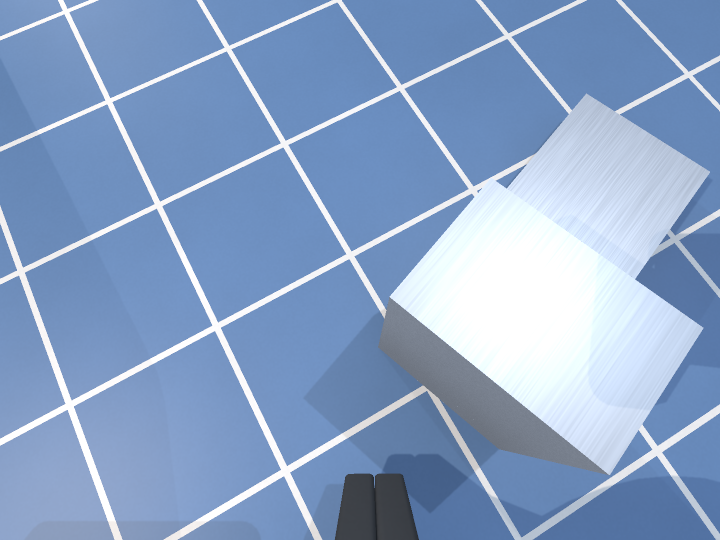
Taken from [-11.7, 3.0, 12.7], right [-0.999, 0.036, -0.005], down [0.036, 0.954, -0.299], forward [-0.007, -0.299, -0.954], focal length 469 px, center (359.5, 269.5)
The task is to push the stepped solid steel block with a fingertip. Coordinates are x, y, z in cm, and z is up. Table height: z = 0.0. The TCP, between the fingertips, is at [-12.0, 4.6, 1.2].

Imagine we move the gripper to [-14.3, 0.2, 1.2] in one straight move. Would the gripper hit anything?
Yes.
